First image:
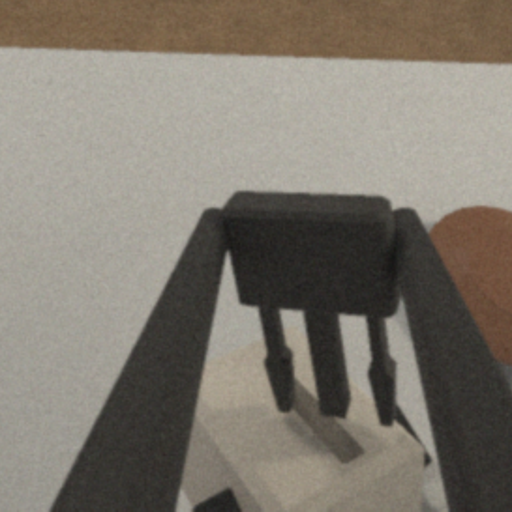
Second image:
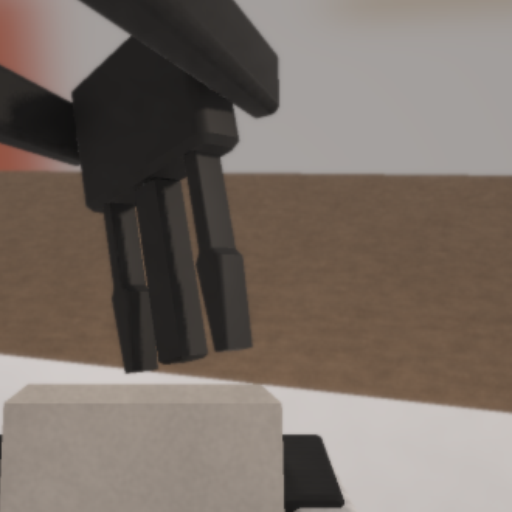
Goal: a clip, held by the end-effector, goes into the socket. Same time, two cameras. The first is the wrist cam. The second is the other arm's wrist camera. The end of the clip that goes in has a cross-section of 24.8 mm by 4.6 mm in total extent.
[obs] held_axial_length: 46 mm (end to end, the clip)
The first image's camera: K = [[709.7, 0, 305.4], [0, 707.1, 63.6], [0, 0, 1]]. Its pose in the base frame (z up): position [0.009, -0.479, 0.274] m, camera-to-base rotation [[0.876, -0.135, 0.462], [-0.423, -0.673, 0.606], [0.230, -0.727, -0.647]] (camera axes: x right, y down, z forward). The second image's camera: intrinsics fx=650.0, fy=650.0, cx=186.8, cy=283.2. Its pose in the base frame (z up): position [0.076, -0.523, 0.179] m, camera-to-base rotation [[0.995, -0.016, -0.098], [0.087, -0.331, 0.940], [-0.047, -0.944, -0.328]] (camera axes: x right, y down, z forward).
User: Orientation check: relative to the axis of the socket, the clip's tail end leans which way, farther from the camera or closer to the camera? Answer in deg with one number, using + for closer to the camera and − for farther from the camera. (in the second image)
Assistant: -1
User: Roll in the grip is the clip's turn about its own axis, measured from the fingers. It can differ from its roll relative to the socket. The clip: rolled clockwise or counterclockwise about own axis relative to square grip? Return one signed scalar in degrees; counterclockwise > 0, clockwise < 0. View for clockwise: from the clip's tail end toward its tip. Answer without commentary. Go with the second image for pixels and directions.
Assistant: -16
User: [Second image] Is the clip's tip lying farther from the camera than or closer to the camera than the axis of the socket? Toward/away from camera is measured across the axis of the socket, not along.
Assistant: closer
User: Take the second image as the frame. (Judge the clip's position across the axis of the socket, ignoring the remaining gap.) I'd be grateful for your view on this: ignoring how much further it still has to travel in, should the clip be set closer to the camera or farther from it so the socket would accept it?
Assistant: farther
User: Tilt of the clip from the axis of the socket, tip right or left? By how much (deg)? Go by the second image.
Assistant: right, 9 degrees
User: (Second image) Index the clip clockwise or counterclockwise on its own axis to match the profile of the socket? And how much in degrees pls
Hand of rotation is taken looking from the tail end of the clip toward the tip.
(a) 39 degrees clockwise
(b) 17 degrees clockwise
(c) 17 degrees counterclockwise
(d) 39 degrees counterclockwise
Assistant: a
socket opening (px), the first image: (314, 414)
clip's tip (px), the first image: (336, 409)
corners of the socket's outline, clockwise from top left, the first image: (268, 381), (289, 371), (367, 452), (343, 465)
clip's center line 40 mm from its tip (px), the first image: (307, 230)
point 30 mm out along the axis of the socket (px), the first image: (315, 278)
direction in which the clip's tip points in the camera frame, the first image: [0.14, 0.93, 0.34]
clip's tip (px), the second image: (183, 361)
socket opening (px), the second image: (168, 384)
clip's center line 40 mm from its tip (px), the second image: (141, 85)
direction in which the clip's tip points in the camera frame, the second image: [0.15, 0.97, -0.18]
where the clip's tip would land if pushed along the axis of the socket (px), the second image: (183, 384)
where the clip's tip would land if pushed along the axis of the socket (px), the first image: (336, 422)
